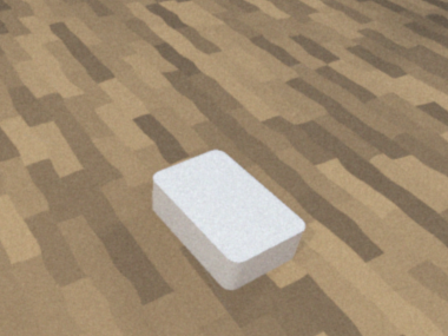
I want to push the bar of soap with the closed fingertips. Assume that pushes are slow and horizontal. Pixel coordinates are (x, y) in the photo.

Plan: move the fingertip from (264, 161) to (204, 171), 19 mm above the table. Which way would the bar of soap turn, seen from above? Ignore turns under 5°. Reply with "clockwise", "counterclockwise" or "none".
counterclockwise

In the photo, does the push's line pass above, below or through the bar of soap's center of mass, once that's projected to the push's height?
Above it
